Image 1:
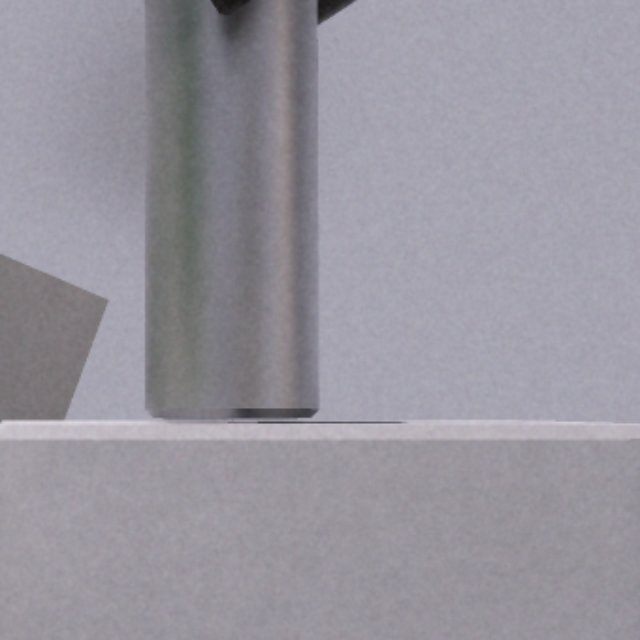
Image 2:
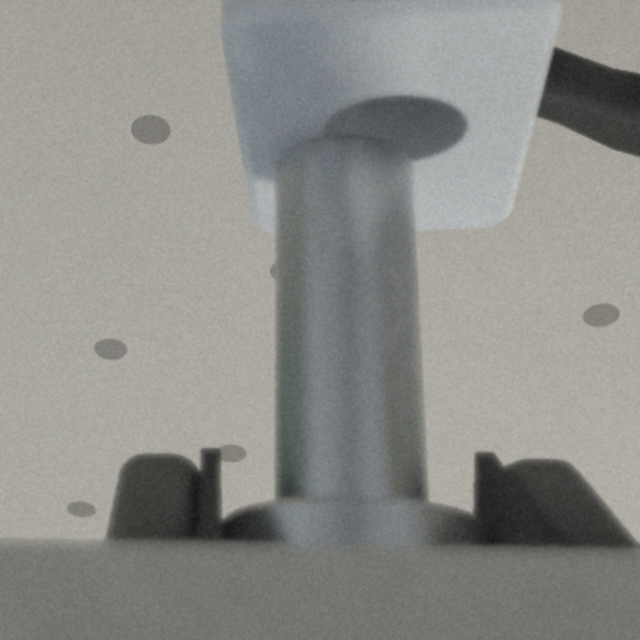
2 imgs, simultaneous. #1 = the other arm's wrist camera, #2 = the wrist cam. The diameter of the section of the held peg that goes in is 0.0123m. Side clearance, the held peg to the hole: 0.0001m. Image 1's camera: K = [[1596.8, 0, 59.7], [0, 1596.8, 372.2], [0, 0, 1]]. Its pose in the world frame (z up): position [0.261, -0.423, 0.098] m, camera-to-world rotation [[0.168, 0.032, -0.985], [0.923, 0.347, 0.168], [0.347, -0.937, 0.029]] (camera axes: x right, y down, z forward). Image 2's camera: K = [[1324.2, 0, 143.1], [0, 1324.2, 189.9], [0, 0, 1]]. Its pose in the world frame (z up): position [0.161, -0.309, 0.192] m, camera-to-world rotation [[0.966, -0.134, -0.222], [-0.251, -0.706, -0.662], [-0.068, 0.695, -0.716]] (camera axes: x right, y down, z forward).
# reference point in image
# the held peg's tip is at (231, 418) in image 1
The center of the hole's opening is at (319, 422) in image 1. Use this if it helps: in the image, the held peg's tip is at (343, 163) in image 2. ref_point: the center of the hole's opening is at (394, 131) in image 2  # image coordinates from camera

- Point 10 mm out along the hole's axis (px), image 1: (319, 275)
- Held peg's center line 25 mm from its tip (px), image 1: (230, 66)
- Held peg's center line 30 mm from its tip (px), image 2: (351, 494)
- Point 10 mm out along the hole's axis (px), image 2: (400, 236)
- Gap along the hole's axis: 0.2 mm
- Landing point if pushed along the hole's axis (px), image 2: (343, 160)
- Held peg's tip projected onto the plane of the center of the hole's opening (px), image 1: (231, 421)

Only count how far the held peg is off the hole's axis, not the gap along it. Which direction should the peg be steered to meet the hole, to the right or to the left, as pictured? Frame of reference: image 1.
It should be steered to the right.

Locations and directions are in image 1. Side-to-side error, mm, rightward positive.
-6.1 mm

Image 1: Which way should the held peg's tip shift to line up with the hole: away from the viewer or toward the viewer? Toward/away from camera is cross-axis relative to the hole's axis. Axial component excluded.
Toward

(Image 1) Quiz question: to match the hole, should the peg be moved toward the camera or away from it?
Toward it

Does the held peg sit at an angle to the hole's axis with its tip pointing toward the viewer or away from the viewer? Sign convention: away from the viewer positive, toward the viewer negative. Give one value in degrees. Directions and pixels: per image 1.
-1

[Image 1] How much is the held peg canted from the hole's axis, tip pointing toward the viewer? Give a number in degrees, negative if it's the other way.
1
